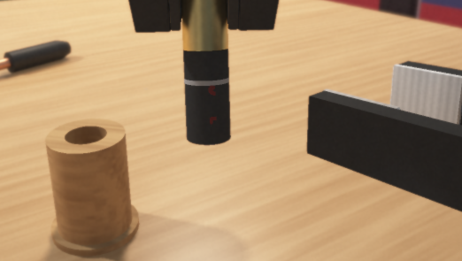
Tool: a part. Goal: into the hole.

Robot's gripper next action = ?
Swing the part's upper end 10.5° nearer to the camera, pivoting on its lower end. Move the part 31 mm to the left and 27 mm further from the camera. Then guide it straight in.

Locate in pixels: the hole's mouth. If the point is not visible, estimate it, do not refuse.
(85, 134)

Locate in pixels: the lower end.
(208, 139)

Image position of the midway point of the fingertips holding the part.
(204, 18)

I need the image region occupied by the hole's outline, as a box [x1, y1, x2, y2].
[64, 125, 106, 144]

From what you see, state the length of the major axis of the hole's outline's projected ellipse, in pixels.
43 px

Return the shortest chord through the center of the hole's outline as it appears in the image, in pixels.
18 px

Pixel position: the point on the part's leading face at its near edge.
(212, 145)

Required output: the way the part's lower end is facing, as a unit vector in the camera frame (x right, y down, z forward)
[0.04, 0.99, 0.16]

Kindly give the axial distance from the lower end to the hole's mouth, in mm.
9 mm

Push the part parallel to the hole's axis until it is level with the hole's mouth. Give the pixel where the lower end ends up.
(209, 172)
